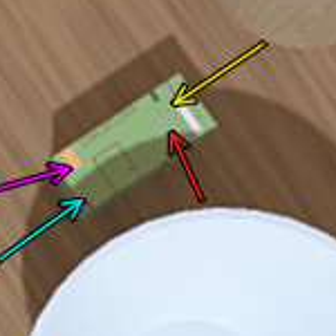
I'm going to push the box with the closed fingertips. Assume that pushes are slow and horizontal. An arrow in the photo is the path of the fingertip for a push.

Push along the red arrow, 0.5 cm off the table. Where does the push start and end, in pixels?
From (201, 199) to (171, 133)

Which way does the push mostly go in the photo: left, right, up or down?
up

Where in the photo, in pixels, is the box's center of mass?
(129, 149)

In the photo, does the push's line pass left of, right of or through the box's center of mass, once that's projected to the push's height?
Right of it

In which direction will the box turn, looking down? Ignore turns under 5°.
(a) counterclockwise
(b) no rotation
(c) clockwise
a
